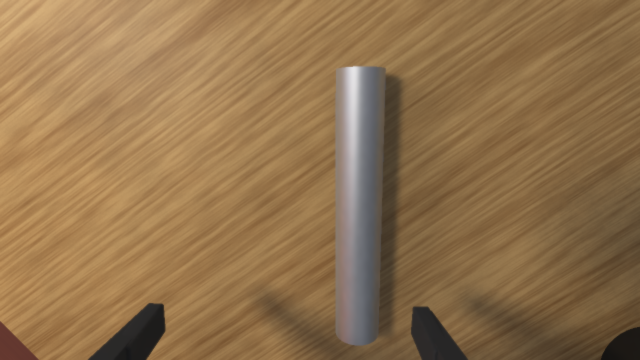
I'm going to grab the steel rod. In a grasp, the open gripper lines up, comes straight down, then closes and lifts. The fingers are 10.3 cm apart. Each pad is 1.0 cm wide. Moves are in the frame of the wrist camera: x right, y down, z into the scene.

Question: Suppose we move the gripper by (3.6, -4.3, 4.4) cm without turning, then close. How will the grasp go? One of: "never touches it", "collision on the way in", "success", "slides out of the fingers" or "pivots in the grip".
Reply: success

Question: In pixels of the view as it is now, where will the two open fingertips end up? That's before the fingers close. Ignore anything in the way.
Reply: (266, 206) and (456, 209)

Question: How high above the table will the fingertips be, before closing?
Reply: 1.0 cm
